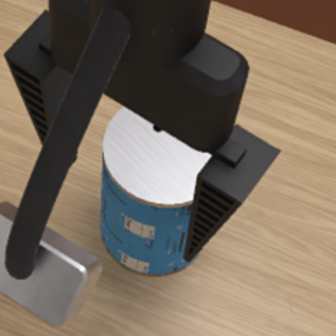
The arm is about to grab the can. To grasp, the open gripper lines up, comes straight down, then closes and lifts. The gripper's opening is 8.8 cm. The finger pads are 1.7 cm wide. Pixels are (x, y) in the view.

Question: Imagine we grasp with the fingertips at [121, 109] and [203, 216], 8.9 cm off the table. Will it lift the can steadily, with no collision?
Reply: Yes
